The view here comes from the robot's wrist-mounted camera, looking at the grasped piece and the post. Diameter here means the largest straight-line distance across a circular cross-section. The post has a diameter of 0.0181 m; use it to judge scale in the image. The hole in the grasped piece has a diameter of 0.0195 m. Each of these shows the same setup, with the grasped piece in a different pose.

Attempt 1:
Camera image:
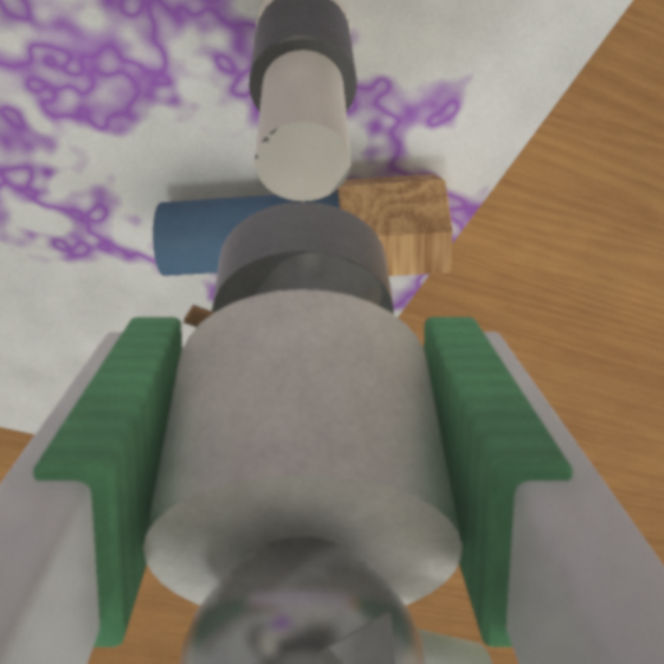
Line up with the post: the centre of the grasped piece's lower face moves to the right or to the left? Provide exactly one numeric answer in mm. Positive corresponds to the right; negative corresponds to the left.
0
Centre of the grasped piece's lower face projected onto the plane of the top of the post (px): [302, 163]

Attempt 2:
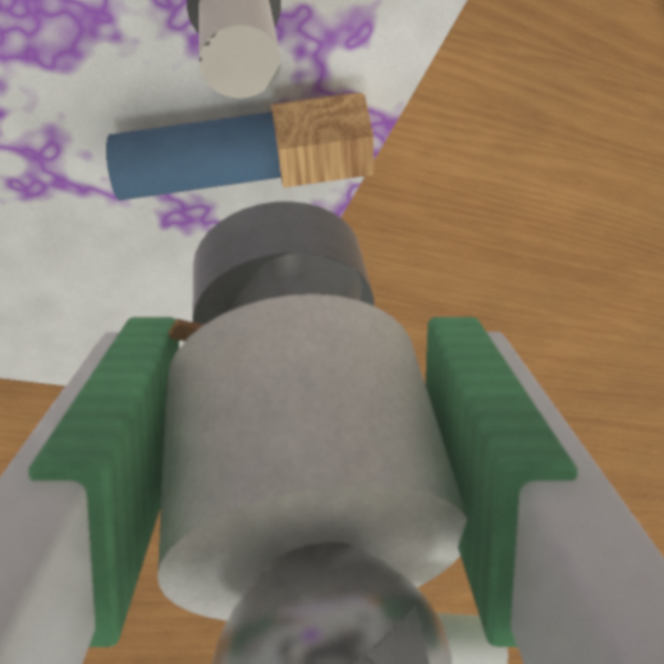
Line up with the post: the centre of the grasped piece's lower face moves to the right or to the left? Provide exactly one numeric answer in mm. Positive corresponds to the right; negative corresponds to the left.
-2
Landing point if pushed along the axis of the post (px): [251, 69]
